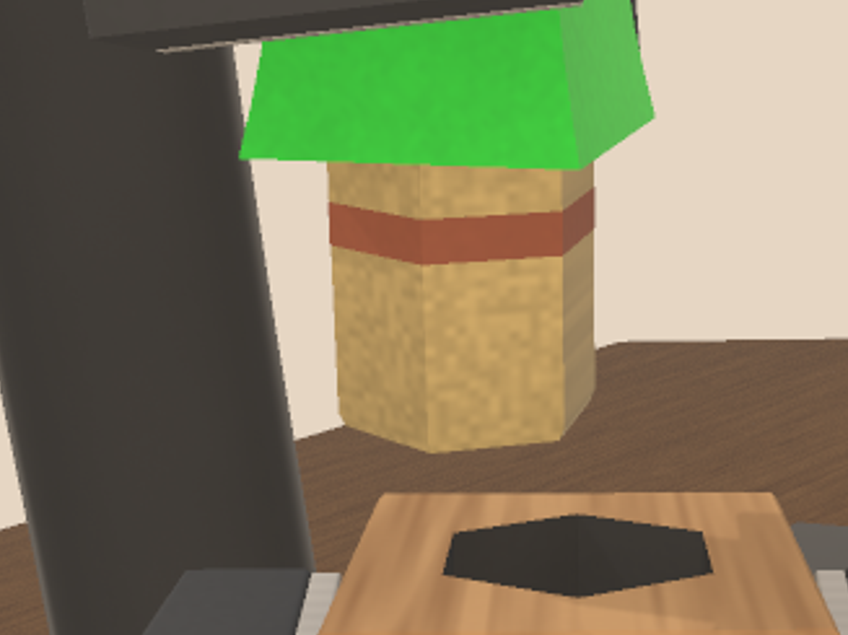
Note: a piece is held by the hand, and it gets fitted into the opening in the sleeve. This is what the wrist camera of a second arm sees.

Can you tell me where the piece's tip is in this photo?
(469, 414)
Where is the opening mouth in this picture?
(577, 552)
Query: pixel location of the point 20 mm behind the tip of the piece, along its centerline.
(461, 81)
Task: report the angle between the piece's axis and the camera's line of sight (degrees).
72 degrees
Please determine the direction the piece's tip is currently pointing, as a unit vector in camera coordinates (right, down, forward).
[0.00, 0.96, 0.27]
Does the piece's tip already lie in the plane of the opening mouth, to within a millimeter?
No
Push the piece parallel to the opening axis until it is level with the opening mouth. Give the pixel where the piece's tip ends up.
(471, 551)
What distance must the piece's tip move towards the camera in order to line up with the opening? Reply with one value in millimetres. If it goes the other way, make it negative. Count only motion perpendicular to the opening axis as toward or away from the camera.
0.4
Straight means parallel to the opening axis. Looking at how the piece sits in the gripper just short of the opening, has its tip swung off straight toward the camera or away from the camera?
Its tip has swung 6° away from the camera.
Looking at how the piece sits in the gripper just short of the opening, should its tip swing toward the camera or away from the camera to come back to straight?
Its tip should swing 6° toward the camera.
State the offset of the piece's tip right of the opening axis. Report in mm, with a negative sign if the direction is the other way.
-6.5
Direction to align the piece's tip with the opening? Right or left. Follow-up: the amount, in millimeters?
Right, 6.5 mm
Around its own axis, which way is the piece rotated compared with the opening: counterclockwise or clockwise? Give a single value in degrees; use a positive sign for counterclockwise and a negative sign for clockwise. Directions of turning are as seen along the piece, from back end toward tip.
-14
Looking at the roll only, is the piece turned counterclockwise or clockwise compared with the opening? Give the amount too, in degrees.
Clockwise, 14 degrees
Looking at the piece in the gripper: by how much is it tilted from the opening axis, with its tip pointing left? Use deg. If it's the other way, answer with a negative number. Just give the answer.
0
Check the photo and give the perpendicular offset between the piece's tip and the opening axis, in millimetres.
6.5 mm
